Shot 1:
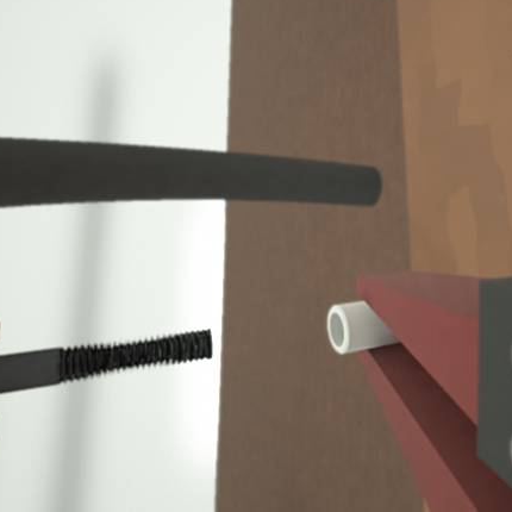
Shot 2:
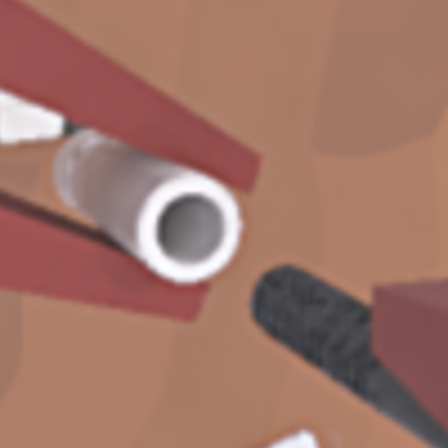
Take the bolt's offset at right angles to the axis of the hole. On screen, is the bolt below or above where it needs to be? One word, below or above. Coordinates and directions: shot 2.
below
